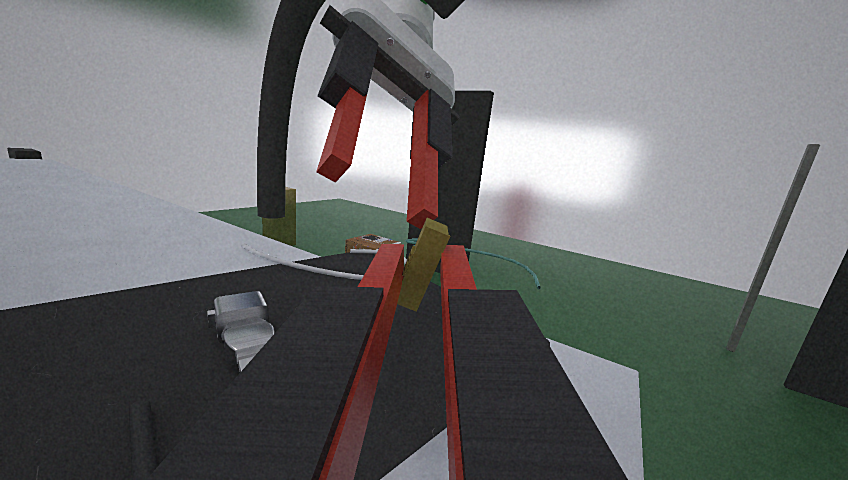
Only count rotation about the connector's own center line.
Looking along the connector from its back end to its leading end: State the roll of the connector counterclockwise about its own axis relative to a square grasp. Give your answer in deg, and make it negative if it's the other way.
-22
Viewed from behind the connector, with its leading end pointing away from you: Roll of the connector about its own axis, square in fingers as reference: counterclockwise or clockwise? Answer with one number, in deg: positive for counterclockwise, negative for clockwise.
-22
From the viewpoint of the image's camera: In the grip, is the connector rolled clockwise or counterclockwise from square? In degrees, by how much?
22° clockwise
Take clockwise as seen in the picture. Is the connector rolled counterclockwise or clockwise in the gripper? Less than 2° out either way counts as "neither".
clockwise
